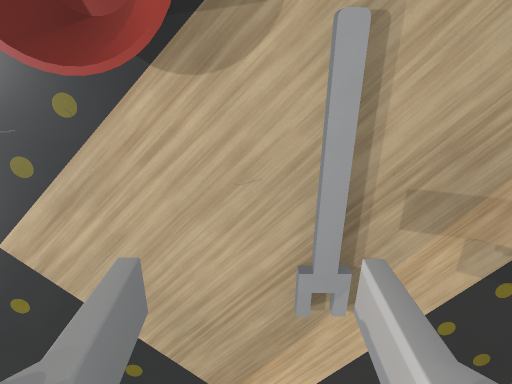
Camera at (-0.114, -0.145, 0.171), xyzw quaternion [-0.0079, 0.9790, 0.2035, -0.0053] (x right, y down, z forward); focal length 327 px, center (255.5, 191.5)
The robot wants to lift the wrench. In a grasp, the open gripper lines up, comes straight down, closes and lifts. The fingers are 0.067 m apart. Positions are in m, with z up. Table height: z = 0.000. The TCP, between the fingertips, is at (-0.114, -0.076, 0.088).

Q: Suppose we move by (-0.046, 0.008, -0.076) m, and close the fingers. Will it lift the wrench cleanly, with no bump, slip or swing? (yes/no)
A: no
